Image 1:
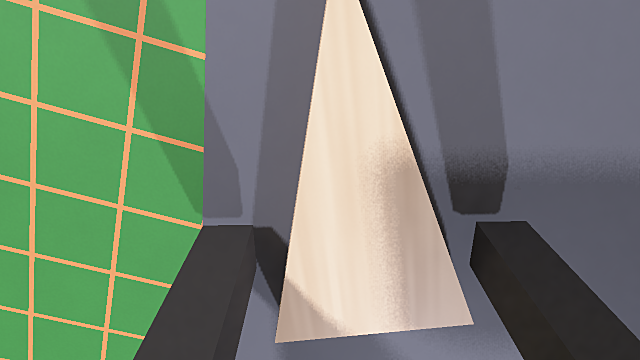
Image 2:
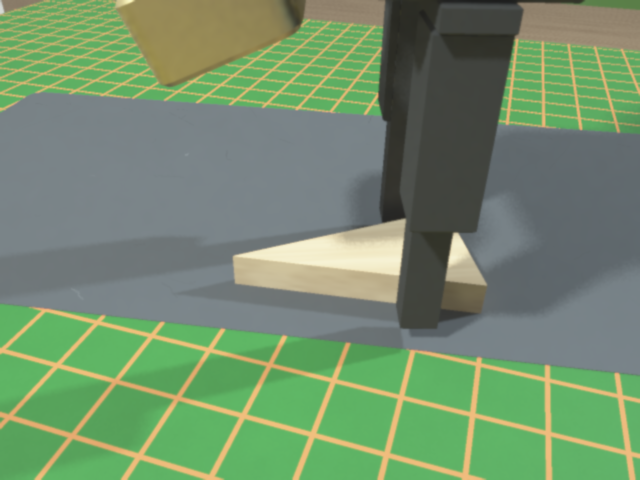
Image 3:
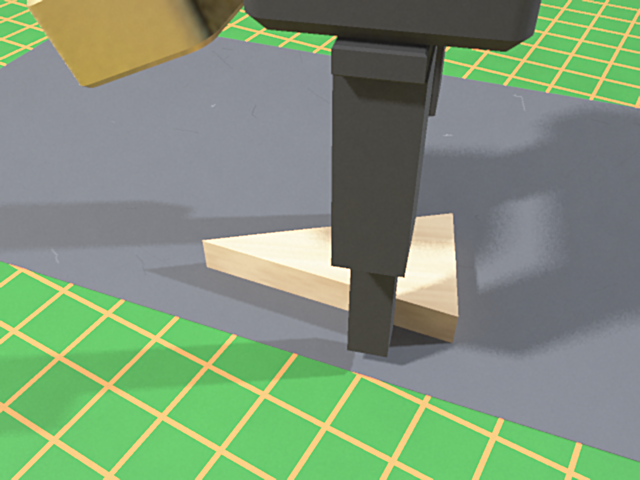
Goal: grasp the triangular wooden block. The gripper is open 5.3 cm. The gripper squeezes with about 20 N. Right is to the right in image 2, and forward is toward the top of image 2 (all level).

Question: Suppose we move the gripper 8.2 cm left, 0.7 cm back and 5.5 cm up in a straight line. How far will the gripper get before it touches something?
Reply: All the way
